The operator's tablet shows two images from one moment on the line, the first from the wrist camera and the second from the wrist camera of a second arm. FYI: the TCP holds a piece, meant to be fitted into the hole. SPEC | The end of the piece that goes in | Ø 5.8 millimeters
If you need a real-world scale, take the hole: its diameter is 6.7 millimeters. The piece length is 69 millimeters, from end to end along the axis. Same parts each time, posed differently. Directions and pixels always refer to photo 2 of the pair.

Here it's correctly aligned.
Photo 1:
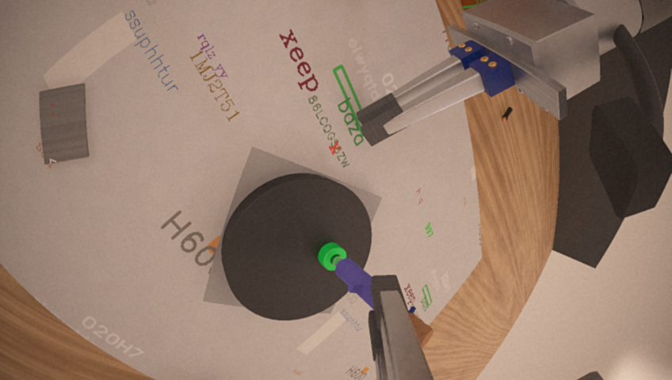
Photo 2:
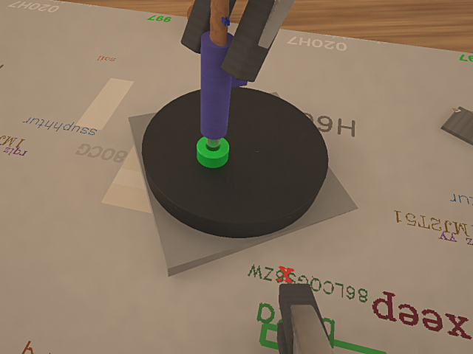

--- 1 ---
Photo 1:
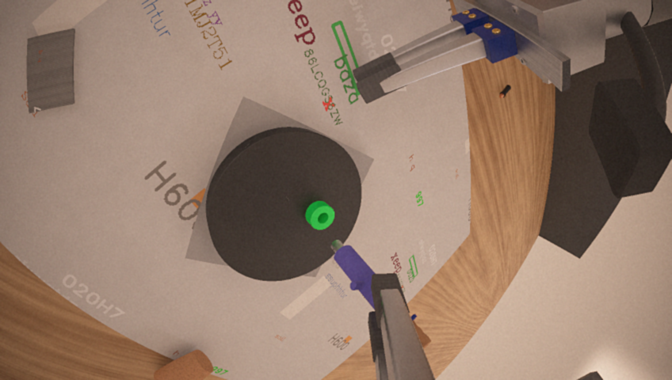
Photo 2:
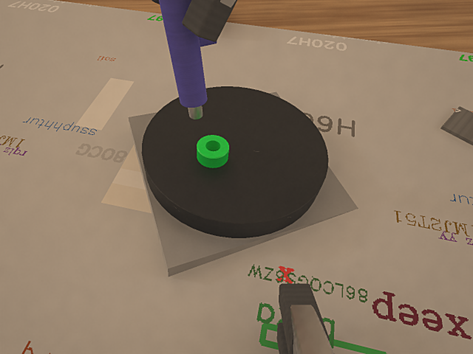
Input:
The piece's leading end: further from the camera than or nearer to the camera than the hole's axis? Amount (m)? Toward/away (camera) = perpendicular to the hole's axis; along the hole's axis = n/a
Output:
further, 0.0060 m
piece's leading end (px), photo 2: x=196, y=115
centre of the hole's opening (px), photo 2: x=213, y=145

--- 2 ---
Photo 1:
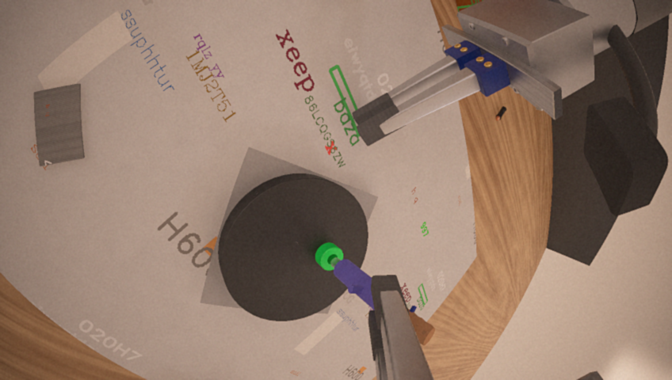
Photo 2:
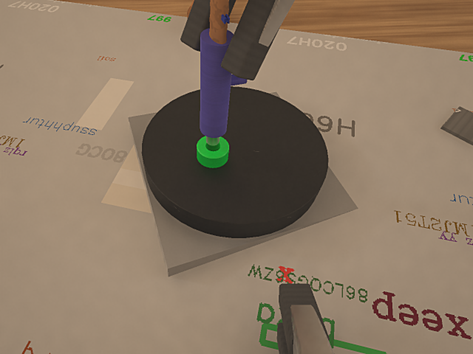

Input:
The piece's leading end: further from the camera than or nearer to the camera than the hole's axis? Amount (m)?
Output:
further, 0.0002 m
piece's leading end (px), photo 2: x=212, y=141
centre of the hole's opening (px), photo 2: x=213, y=145

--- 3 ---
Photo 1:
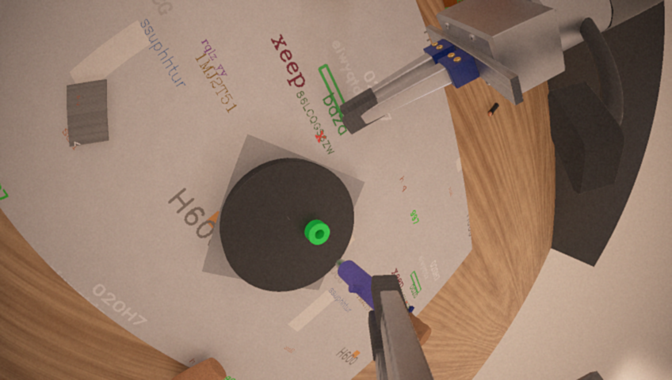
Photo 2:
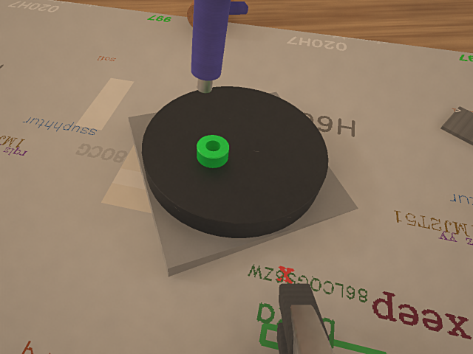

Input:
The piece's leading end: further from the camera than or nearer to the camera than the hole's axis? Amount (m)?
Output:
further, 0.0050 m
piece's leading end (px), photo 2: x=204, y=88
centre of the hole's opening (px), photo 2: x=213, y=145

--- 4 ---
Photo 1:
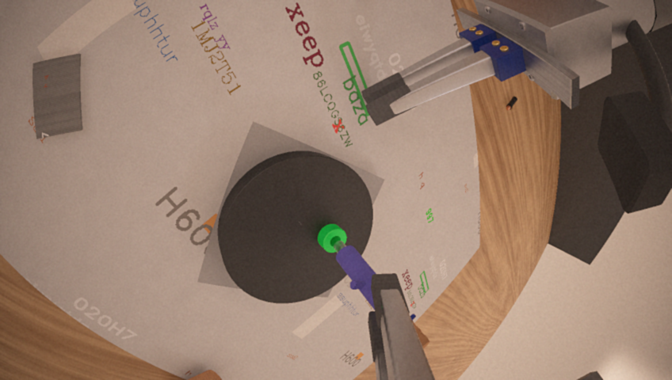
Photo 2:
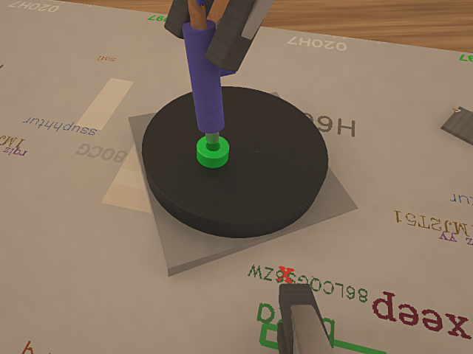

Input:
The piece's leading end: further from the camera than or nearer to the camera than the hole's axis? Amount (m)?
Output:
further, 0.0003 m
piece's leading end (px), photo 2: x=213, y=140
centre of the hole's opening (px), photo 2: x=213, y=145
